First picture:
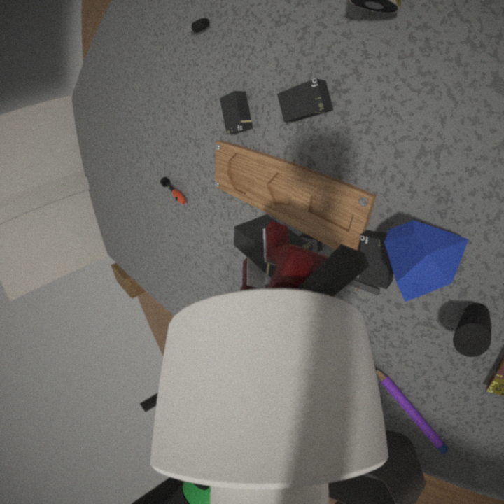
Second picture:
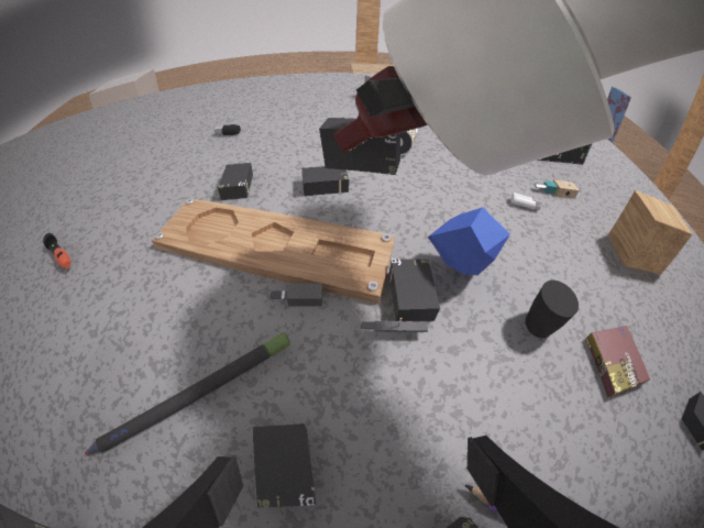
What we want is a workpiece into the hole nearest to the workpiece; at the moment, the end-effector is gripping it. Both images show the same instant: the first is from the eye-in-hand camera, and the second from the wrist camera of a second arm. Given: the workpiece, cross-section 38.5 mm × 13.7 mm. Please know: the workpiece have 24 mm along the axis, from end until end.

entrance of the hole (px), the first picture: [329, 213]
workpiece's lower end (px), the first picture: [286, 238]
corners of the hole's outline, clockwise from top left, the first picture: [311, 195], [353, 214], [348, 232], [307, 211]
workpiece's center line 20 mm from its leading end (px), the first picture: [260, 250]
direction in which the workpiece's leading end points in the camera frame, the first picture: [0.79, -0.36, 0.50]
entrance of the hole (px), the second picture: [343, 252]
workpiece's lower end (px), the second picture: [362, 164]
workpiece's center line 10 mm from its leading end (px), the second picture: [361, 148]
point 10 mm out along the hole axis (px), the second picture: [343, 241]
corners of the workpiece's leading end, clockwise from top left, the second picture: [333, 155], [400, 161], [395, 175], [325, 168]
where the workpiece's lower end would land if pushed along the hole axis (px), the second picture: [357, 248]
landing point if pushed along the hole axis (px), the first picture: [340, 210]

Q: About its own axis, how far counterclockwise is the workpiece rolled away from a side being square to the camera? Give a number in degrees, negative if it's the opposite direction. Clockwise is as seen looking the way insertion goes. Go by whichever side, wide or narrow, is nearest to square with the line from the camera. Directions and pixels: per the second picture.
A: -17

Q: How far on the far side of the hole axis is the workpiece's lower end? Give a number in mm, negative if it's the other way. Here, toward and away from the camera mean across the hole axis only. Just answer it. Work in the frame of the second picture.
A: +4

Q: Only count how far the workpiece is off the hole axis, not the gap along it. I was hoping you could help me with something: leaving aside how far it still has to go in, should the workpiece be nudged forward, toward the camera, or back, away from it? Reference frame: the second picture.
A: forward

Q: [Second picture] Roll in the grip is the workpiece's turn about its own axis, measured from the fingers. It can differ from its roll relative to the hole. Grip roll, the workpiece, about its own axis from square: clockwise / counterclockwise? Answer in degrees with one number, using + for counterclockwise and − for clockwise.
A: +20

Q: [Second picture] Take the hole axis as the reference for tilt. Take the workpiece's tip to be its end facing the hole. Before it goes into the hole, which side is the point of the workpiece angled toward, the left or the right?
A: It's angled toward the right.

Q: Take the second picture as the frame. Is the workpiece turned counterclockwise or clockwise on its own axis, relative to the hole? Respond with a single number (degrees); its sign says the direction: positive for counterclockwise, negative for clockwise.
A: -2

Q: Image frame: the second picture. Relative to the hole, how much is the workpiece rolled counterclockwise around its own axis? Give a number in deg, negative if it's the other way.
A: -2

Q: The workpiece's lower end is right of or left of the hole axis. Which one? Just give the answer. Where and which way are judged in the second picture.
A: right
